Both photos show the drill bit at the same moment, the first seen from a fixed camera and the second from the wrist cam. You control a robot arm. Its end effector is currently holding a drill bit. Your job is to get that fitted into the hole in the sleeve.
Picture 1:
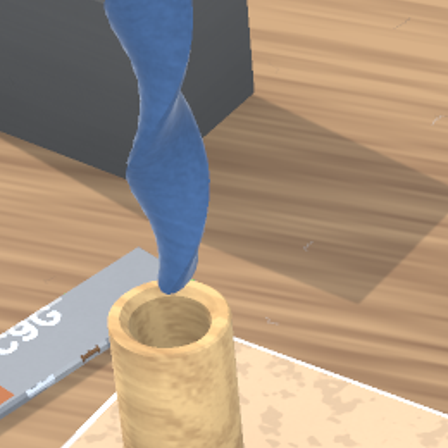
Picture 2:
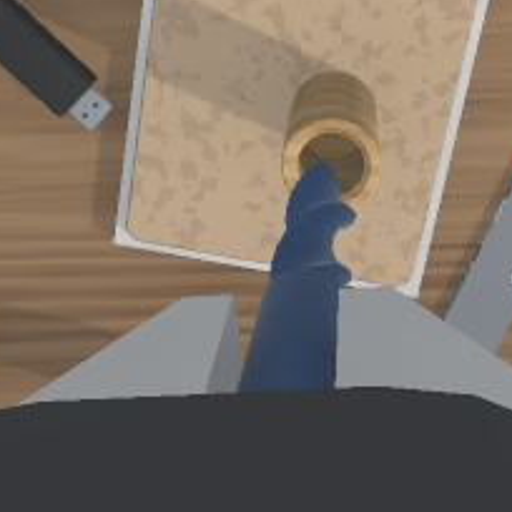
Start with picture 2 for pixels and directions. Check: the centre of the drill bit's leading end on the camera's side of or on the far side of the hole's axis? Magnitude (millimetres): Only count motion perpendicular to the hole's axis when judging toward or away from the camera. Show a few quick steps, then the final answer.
Picture 2: leading end at (324, 193), hole at (330, 167)
Picture 1: leading end at (178, 267), hole at (169, 315)
Let g be the gap along the axis, d the offset away from picture 2's camera, and s the offset to the right in picture 2
s ≈ -0.9 mm
In picture 2 it looks 5.0 mm out along the axis: 0.3 g + 0.95 d + 0.01 s = 5.0
In picture 1 it looks 7.3 mm out along the axis: 0.77 g + 0.55 d + 0.32 s = 7.3
Solving: g = 7.9 mm, d = 2.8 mm
=> Far side, 2.8 mm
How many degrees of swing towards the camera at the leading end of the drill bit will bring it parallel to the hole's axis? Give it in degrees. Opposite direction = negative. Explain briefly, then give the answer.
If it were straight, the drill bit would be seen about 19° from end-on
It's seen about 16° from end-on
Its rear end leans 19 - 16 = 3° towards the camera, so its leading end points away from the camera
=> 3
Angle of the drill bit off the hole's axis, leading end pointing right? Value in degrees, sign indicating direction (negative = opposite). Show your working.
Leading end at (324, 193)
50 mm back along its center line: (309, 285)
If it were straight, that would be at (317, 303)
The difference has a component of 9.0 px left
At about 6.8 px/mm, that's 9.0 / 6.8 = 1.3 mm
Its rear end leans asin(1.3 / 50) = 1° that way, so its leading end points right
=> 1
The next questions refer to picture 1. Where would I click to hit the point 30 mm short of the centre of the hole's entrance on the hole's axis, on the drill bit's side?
(152, 160)
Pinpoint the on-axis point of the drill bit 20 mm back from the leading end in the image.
(166, 168)
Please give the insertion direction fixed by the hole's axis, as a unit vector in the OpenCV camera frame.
[-0.02, 0.71, 0.70]
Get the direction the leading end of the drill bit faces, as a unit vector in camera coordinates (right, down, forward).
[-0.03, 0.67, 0.75]
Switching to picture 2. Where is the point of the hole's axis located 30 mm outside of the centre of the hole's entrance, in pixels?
(327, 220)
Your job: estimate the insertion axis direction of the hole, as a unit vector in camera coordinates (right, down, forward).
[0.07, -0.38, 0.92]
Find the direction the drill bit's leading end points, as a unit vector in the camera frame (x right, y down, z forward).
[0.10, -0.33, 0.94]
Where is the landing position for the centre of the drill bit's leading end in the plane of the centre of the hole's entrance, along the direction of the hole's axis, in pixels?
(325, 180)
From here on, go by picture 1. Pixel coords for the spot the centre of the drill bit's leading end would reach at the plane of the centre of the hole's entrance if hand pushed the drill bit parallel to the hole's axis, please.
(182, 306)
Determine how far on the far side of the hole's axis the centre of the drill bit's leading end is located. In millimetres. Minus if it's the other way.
1.9
